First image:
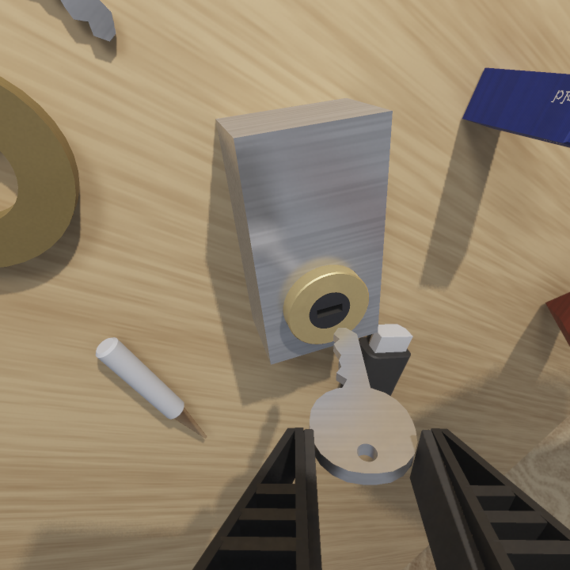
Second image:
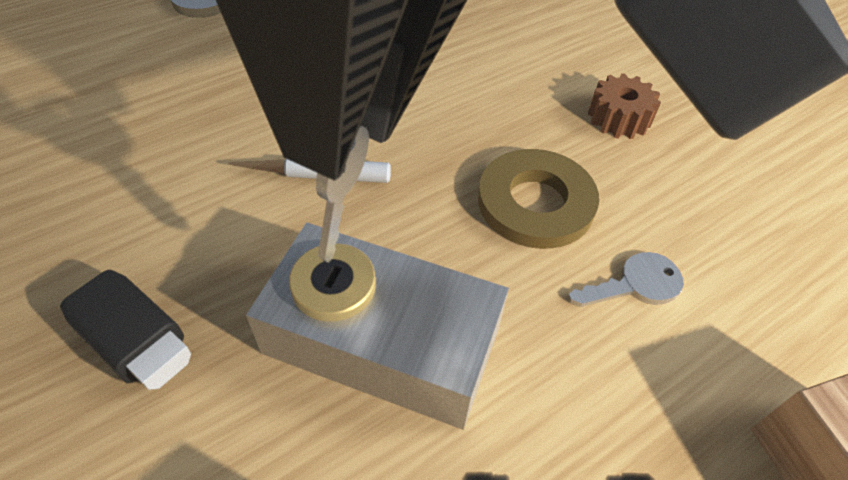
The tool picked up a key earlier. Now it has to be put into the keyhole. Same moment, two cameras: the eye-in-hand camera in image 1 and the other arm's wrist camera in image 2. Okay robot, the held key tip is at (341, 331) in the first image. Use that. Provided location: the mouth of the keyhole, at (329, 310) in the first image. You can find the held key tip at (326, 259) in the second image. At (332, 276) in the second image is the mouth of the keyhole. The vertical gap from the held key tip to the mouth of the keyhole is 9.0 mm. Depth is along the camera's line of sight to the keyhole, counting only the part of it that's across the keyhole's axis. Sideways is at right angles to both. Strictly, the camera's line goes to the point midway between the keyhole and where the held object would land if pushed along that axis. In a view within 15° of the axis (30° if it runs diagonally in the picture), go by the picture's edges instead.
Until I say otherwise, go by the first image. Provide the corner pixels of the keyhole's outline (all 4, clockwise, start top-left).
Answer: (316, 310), (342, 303), (342, 311), (317, 318)

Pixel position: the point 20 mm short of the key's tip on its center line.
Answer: (351, 379)

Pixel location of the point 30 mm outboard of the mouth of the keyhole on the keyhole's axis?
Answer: (378, 380)

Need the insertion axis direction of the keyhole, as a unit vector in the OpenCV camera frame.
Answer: [-0.30, -0.52, 0.80]

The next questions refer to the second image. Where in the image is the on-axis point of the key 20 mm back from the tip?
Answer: (335, 207)

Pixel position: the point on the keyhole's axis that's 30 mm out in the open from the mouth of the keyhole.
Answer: (322, 217)

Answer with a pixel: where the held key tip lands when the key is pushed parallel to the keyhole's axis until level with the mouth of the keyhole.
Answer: (329, 275)

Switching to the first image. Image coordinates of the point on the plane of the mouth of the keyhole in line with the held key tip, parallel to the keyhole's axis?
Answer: (329, 313)

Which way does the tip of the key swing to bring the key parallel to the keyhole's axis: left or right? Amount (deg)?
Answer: 14° left

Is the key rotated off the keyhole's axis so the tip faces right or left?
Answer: right

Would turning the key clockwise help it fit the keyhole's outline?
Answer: No.

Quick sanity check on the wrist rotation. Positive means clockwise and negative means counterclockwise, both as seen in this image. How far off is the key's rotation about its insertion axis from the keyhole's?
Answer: 5°

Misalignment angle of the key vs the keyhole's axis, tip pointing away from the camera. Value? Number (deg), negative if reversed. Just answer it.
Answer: 13

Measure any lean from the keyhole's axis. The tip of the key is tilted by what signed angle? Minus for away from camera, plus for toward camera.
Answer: -13°
